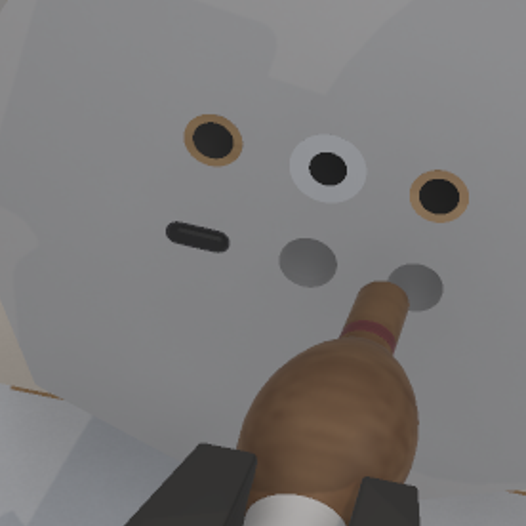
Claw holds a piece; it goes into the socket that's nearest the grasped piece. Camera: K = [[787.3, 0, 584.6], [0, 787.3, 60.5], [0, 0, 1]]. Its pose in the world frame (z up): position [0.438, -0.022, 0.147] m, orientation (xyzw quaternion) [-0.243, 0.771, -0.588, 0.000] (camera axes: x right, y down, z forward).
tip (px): (383, 300)
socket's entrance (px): (414, 287)
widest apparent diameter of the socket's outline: 57 px
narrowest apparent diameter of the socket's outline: 47 px
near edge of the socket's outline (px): (422, 265)
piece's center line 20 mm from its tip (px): (342, 409)
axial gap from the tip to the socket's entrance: 6.8 mm
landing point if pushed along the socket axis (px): (393, 274)
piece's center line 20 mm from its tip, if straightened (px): (349, 397)

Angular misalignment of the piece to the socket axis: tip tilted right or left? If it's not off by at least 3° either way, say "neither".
neither

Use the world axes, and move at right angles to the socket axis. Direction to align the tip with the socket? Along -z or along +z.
-z

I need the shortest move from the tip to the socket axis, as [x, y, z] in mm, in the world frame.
[-3.5, -1.6, -1.6]

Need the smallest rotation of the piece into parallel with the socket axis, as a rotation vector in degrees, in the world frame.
[6, 3, 2]

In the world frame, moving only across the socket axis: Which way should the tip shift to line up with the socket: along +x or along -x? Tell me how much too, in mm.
3.5 mm -x

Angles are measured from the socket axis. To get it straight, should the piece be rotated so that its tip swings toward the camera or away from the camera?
Away from the camera

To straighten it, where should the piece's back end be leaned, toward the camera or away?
It should be leaned toward the camera.

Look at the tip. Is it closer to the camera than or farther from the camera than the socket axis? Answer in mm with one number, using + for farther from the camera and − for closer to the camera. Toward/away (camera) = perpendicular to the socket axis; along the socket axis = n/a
-1.4

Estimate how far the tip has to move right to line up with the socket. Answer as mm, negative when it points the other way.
3.9

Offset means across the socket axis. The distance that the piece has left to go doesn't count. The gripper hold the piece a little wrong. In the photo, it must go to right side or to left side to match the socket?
Right side
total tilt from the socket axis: 7°
